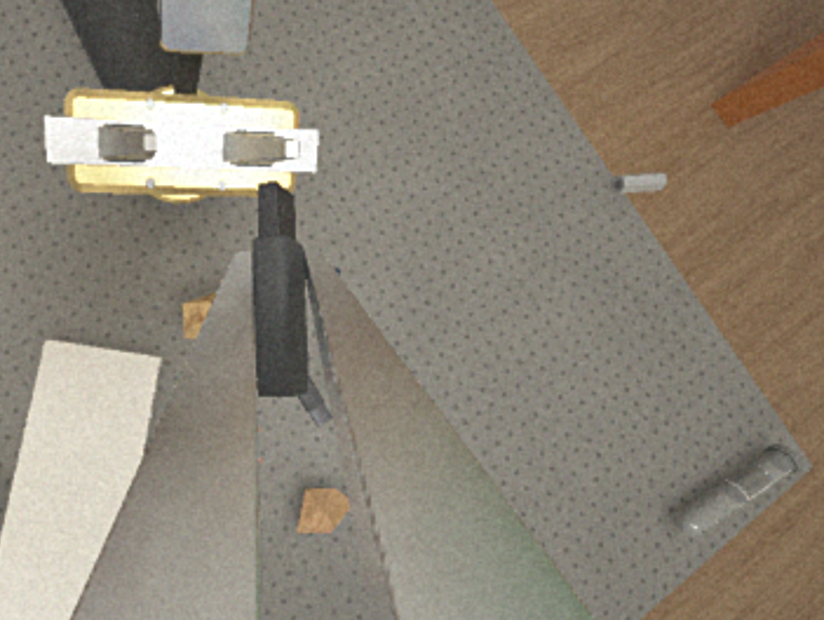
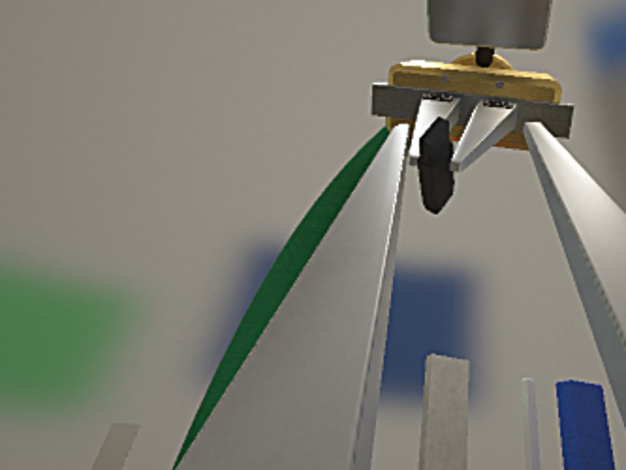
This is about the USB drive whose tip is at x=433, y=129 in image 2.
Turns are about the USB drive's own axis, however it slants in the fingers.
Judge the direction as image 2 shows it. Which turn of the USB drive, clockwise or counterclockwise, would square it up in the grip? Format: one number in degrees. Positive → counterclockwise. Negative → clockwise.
23
